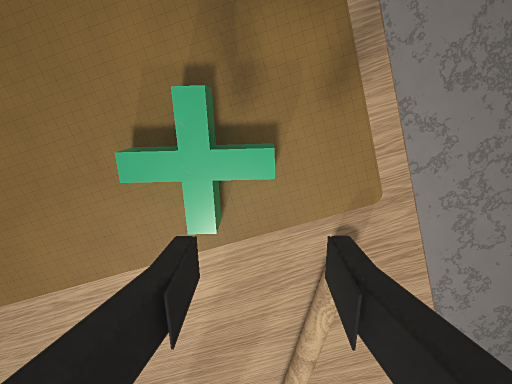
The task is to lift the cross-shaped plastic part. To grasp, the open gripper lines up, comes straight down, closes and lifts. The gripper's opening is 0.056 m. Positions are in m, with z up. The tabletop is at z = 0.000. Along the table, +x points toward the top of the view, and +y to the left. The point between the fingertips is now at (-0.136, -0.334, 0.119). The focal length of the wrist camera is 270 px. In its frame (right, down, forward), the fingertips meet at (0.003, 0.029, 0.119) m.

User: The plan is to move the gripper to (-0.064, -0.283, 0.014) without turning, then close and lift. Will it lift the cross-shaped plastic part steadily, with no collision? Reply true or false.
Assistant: true
